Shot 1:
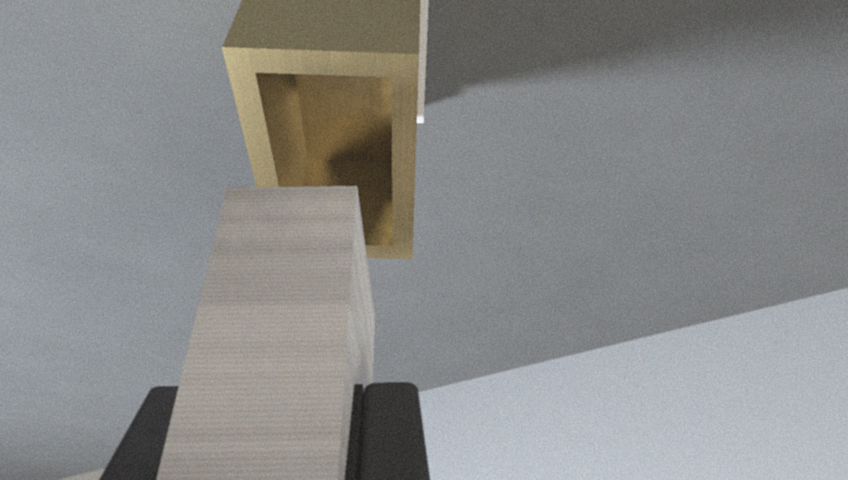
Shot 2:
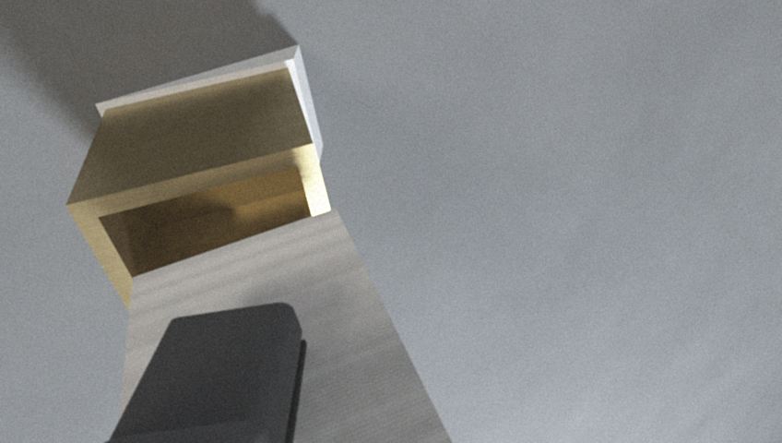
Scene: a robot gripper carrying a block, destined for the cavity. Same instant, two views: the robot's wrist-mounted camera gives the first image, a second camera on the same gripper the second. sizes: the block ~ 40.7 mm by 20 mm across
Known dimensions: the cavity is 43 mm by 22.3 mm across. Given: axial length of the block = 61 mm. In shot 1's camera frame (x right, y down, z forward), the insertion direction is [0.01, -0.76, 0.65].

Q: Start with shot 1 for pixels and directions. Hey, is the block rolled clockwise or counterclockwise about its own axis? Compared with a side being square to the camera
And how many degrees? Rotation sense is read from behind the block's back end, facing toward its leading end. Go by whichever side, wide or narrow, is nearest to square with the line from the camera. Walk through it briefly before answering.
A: Across its leading end, its midline runs from [260, 260] to [363, 258]
Square to the camera, that would run from [259, 253] to [363, 264]
So it's rolled about 12° counterclockwise
Answer: counterclockwise, 12°

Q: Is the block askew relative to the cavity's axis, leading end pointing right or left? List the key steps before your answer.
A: Leading end at [312, 259]
30 mm back along its center line: [293, 421]
If it were straight, that would be at [285, 415]
The difference has a component of 8.8 px right
At about 6.76 px/mm, that's 8.8 / 6.76 = 1.3 mm
Its back end leans asin(1.3 / 30) = 2° that way, so its leading end points left
Answer: left

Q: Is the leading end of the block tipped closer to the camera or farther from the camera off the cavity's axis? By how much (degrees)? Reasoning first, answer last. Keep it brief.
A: Leading end at [312, 259]
30 mm back along its center line: [293, 421]
If it were straight, that would be at [285, 415]
The difference has a component of 5.4 px farther from the camera
At about 2.78 px/mm, that's 5.4 / 2.78 = 1.9 mm
Its back end leans asin(1.9 / 30) = 4° that way, so its leading end points closer to the camera
Answer: closer, 4°

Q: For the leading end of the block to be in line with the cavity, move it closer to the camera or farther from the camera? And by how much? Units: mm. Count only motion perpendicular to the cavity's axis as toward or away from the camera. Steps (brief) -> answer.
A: Shot 1: leading end at [312, 259], cavity at [333, 171]
Shot 2: leading end at [253, 277], cavity at [217, 232]
Let g be the gap along the axis, d the offset away from shot 1's camera, and s the offset to the right in shot 1
s ≈ -1.3 mm
In shot 1 it looks 16.3 mm out along the axis: 0.69 g + 0.73 d + 0.01 s = 16.3
In shot 2 it looks 7.2 mm across the axis (right is positive): 0.99 d - 0.11 s = 7.2
Solving: g = 16.1 mm, d = 7.1 mm
Answer: closer, 7.1 mm

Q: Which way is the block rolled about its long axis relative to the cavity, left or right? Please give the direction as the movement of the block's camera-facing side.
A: left

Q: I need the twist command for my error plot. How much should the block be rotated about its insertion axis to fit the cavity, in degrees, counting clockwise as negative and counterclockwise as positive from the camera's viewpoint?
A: -2°
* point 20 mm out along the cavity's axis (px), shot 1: [321, 252]
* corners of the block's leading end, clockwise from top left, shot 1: [232, 187], [353, 185], [371, 312], [281, 314]
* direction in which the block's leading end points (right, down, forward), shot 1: [-0.02, -0.80, 0.60]
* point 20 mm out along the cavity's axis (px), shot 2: [217, 288]
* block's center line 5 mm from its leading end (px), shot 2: [256, 292]
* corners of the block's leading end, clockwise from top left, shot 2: [138, 276], [332, 210], [353, 278], [177, 342]
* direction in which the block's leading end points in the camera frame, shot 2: [-0.32, -0.50, 0.80]
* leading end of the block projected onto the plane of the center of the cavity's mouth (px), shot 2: [249, 233]
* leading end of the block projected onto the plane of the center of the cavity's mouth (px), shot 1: [323, 196]
